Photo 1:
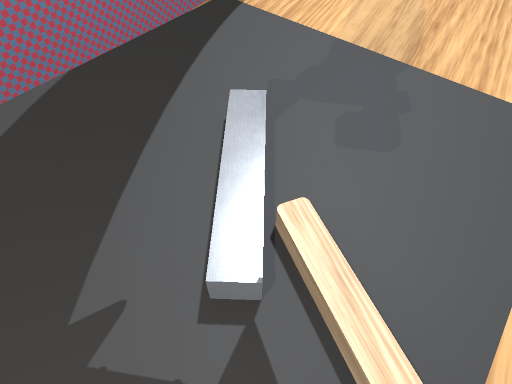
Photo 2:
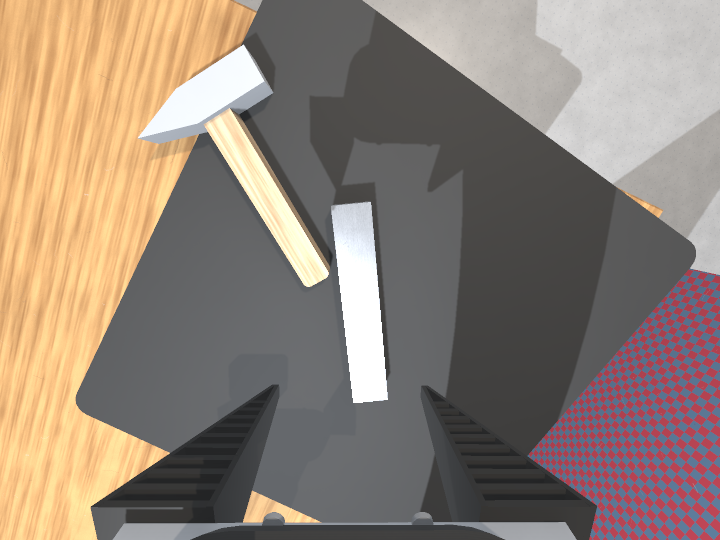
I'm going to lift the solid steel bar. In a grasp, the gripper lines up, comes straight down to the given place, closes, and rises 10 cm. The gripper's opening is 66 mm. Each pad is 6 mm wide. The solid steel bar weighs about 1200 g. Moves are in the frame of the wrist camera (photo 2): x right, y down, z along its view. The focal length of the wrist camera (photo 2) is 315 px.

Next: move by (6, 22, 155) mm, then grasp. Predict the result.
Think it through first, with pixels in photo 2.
Open fingertips: (326, 351) and (395, 352)
Their height above the table: 9 mm
Way in: clear.
The fingers overlap it by 17 mm from their tips.
Width at the pads: 33 mm
Once gripped, the pads press on it about 5° from head-on.
Weight: about 1200 g
Center of mass: (361, 305), 50 mm horizontally from the middle of where it's gripped
That's more twist than the pads can resist.
Answer: It swings in the fingers, since they grip too far from its center of mass.

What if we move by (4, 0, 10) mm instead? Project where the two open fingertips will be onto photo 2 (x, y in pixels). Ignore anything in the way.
(292, 382) and (424, 383)

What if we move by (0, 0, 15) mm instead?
(286, 379) and (415, 380)
